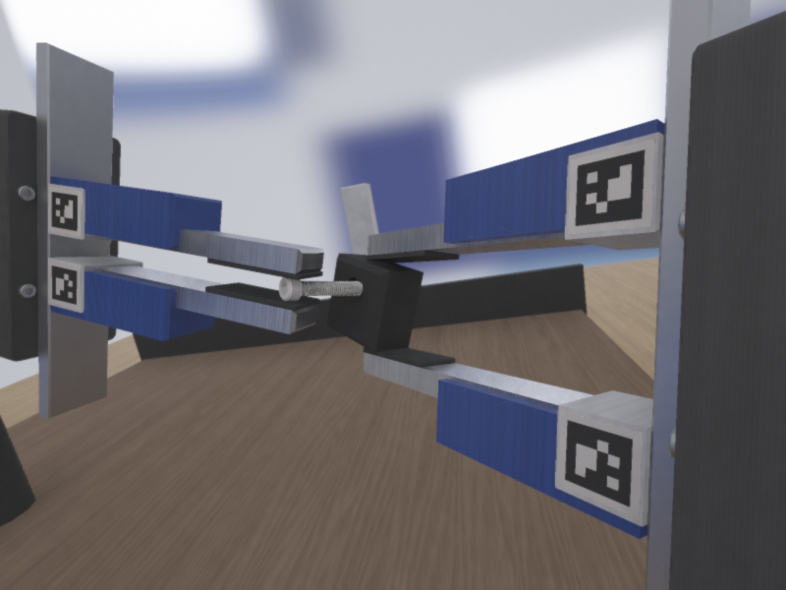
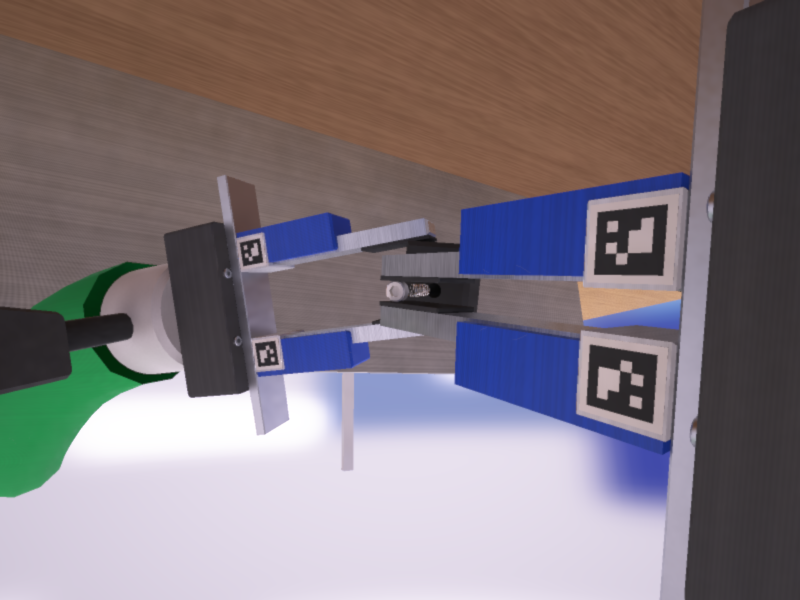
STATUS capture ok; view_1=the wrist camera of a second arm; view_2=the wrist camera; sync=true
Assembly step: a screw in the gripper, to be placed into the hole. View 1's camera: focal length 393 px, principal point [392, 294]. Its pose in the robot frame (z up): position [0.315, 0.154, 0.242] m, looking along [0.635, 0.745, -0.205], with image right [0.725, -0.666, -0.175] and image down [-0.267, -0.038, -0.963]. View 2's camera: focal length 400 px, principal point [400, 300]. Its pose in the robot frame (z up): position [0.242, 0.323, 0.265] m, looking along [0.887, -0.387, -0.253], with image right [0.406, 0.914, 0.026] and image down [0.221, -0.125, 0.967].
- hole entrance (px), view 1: [353, 285]
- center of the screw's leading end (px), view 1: [358, 288]
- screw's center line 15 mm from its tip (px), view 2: [410, 290]
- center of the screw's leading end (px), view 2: [424, 290]
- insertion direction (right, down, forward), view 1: [0.72, -0.01, 0.69]

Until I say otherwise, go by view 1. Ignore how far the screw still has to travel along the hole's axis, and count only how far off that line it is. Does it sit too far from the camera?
No.

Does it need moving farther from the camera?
Yes.
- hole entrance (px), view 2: [434, 290]
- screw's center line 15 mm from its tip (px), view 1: [323, 288]
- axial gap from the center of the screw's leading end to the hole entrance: 0.6 mm
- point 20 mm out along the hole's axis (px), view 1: [305, 285]
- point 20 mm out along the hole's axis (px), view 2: [415, 291]
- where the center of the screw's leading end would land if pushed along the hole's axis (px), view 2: [424, 290]
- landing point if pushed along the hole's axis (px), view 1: [360, 288]
